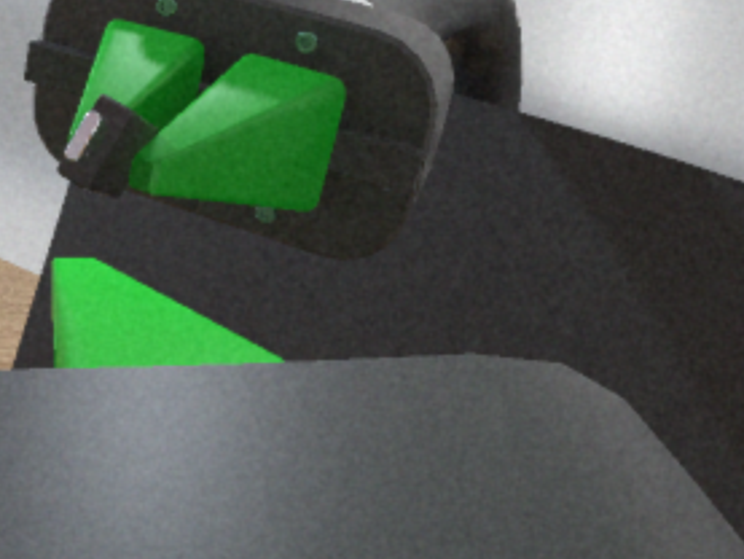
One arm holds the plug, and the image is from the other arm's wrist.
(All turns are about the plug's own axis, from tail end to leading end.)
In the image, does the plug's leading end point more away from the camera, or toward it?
toward

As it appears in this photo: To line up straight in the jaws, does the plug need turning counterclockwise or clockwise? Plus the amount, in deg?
counterclockwise, 13 degrees
